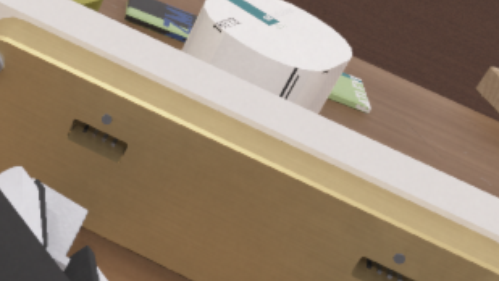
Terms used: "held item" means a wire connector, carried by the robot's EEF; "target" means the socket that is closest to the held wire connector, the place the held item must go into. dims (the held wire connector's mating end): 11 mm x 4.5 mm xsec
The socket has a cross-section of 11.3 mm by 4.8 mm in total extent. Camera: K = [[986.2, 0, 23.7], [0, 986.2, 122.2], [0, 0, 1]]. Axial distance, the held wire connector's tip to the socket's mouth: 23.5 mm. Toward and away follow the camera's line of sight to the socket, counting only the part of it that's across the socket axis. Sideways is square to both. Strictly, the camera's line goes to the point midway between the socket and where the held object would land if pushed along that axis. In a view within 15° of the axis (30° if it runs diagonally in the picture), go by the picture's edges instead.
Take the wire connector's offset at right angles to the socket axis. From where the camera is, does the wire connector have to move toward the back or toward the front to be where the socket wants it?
front
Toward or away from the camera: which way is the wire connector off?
Away from the camera
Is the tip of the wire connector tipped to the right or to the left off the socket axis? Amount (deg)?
Left, 0.3°
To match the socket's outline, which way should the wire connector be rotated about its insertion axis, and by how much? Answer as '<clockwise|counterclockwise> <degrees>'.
counterclockwise 6.0
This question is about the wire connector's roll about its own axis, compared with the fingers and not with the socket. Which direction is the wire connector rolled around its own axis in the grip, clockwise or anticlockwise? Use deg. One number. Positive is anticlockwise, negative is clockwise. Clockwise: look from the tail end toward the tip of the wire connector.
26.2
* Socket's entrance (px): (96, 141)
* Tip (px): (55, 202)
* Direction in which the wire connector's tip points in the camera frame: [0.30, -0.41, 0.86]
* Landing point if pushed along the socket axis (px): (89, 144)
